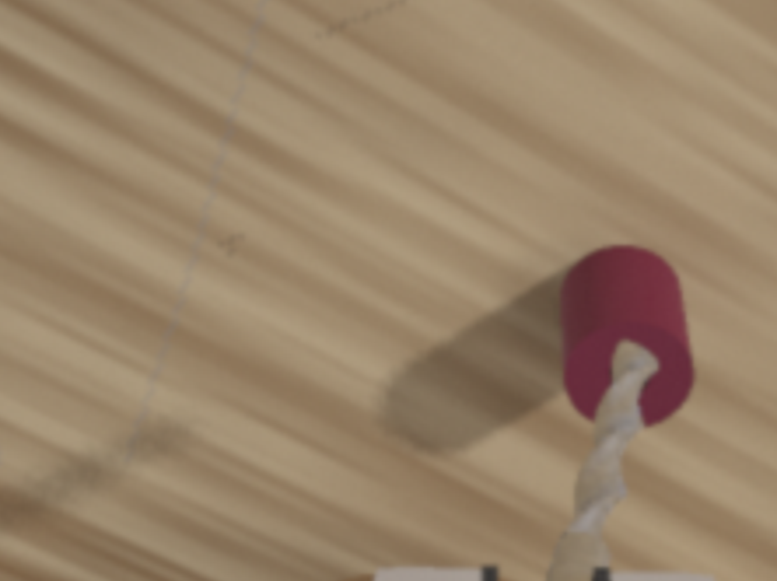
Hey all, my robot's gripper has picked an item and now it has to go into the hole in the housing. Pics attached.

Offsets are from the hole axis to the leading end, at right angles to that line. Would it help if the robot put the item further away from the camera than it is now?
Yes
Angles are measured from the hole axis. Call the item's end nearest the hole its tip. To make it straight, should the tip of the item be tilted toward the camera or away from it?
The tip should be tilted 7° toward the camera.
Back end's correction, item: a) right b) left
a
